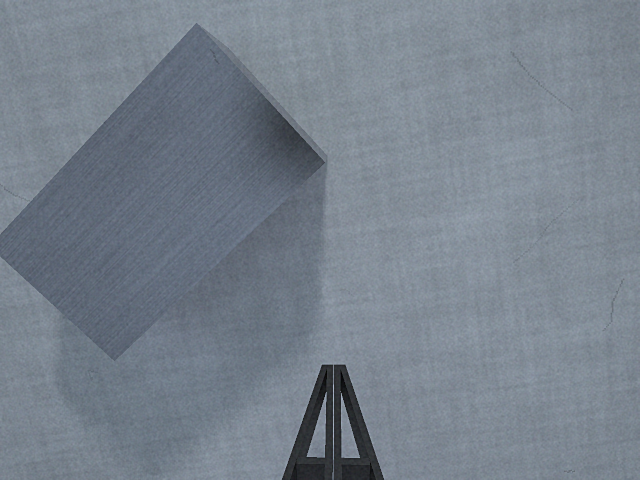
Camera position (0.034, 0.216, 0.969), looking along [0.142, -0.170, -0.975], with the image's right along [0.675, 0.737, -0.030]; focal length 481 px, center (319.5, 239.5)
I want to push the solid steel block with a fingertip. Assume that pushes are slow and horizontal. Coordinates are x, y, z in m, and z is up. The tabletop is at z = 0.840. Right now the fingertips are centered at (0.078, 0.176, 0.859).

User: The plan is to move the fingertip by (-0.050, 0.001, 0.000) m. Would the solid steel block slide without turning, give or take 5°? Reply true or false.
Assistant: true

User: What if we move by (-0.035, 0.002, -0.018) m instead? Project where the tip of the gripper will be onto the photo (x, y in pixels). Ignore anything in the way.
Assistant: (256, 252)

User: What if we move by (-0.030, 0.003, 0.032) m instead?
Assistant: (236, 337)

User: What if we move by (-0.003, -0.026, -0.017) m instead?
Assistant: (263, 392)
